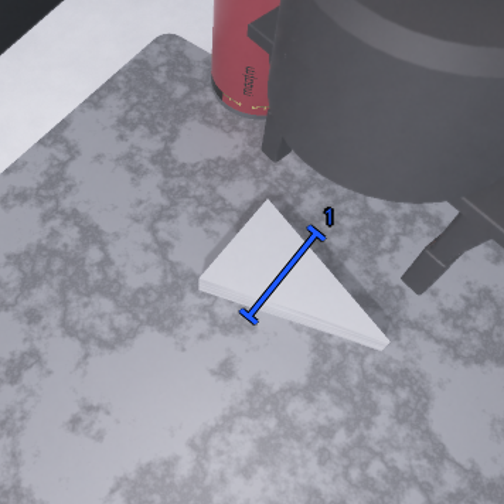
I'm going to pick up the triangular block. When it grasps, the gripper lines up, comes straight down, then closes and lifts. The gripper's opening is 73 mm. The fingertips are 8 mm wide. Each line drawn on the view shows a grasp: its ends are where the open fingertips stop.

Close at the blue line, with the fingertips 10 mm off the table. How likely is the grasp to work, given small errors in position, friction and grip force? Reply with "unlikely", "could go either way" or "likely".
likely
